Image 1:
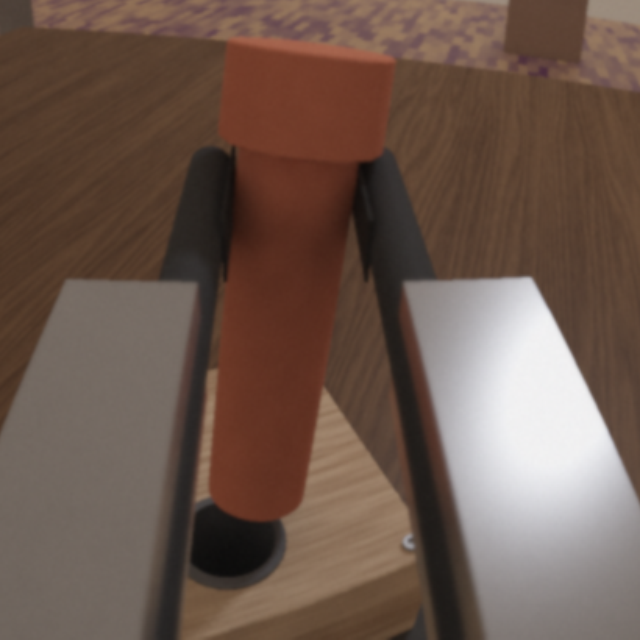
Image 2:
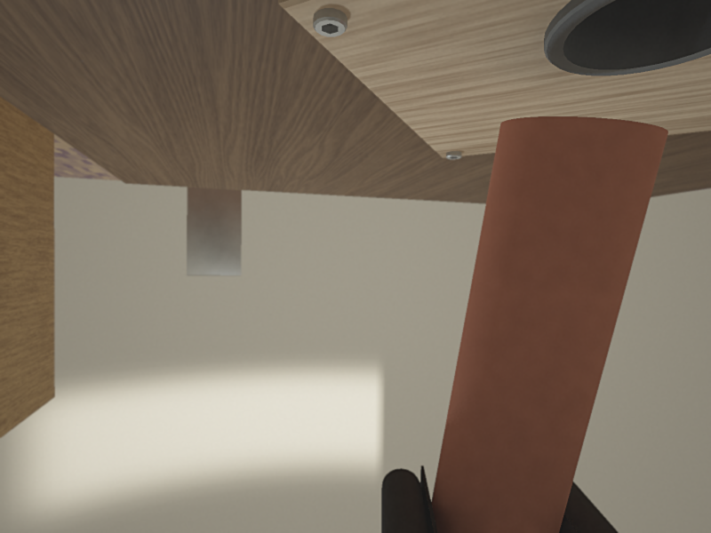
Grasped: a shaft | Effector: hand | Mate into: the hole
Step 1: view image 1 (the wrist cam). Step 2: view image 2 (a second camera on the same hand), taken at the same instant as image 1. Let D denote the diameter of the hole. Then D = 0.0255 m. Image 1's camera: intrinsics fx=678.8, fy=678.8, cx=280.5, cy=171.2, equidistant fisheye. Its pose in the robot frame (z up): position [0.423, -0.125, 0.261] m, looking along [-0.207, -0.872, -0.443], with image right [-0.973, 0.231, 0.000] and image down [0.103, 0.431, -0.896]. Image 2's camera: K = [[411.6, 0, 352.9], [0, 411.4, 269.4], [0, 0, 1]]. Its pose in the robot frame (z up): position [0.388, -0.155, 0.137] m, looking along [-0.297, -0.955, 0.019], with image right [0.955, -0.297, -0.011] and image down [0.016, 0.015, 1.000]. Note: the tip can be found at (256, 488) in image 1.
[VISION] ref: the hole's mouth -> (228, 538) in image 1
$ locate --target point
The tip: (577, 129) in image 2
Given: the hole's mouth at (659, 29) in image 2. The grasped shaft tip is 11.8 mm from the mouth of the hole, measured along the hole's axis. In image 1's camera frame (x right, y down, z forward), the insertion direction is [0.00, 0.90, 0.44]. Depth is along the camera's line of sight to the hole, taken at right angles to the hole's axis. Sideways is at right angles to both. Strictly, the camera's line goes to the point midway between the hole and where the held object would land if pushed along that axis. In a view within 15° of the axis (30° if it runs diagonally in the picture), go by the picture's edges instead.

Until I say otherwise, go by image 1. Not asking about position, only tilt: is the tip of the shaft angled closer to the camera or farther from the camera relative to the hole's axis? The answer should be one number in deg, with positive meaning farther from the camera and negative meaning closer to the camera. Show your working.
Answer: Tip at (256, 488)
50 mm back along its center line: (277, 324)
If it were straight, that would be at (250, 349)
The difference has a component of 27.6 px farther from the camera
At about 2.9 px/mm, that's 27.6 / 2.9 = 9.5 mm
Its back end leans asin(9.5 / 50) = 11° that way, so its tip points closer to the camera
Answer: -11

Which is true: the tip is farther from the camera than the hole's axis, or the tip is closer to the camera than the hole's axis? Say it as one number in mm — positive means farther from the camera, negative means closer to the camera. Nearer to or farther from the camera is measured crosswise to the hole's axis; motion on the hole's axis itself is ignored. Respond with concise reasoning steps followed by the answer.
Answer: Image 1: tip at (256, 488), hole at (228, 538)
Image 2: tip at (577, 129), hole at (659, 29)
Let g be the gap along the axis, d the offset away from image 1's camera, and s the offset to the right in image 1
s ≈ 8.3 mm
In image 1 it looks 12.7 mm out along the axis: 0.54 g + 0.84 d - 0.03 s = 12.7
In image 2 it looks 12.1 mm out along the axis: 0.91 g + 0.37 d - 0.19 s = 12.1
Solving: g = 11.9 mm, d = 7.8 mm
Answer: 7.8
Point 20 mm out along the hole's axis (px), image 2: (656, 165)
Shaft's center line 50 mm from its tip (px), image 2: (518, 392)
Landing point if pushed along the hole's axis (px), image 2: (579, 59)
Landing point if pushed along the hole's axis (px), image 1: (257, 513)

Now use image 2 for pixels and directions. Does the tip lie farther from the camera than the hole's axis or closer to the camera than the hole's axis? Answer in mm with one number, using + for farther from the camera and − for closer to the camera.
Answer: 3.9

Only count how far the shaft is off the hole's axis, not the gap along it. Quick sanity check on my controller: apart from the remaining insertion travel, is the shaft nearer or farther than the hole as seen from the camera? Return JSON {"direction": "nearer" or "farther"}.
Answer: {"direction": "farther"}
